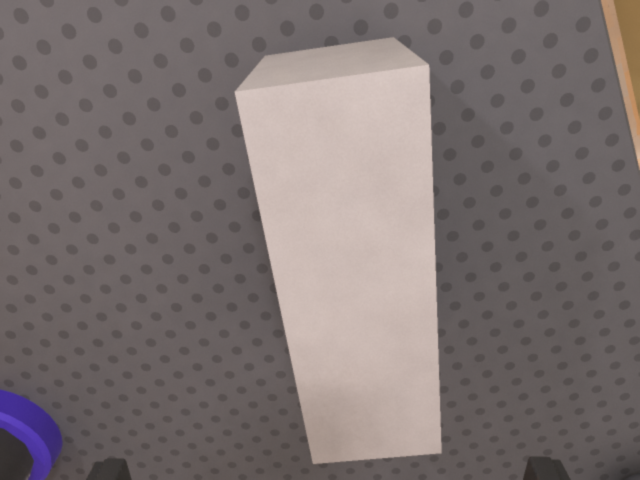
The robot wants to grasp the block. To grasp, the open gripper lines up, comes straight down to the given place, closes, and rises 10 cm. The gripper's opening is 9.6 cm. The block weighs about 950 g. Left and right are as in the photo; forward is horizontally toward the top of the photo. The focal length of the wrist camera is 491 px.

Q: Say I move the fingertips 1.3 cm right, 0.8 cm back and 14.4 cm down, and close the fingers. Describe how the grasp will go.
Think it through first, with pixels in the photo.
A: Open fingertips: (257, 240) and (444, 238)
Their height above the table: 3.2 cm
Way in: clear.
The fingers overlap it by 6.0 cm from their tips.
Width at the pads: 6.5 cm
Once gripped, the pads press on it about 5° from head-on.
Weight: about 950 g
Center of mass: (352, 253), 0.1 cm horizontally from the middle of where it's gripped
The pads can hold that.
Answer: It's held firmly, and lifts cleanly.
